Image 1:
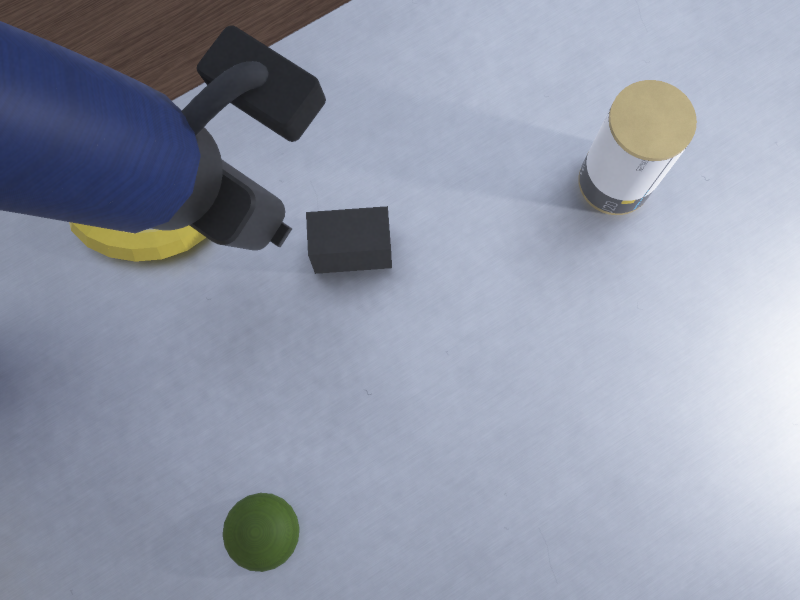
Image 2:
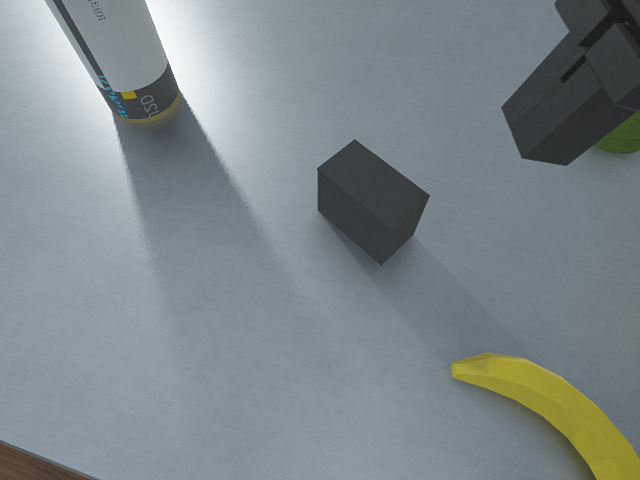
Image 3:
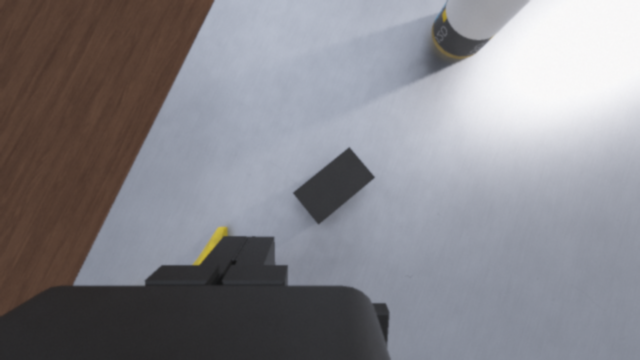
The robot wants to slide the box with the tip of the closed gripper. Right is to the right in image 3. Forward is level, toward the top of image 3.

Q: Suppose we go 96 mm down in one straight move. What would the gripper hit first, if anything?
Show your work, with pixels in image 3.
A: Path of the gripper's tip: (249, 255) to (276, 236)
Height above the table: 150 mm to 53 mm
Nothing is in the way.
Answer: Nothing
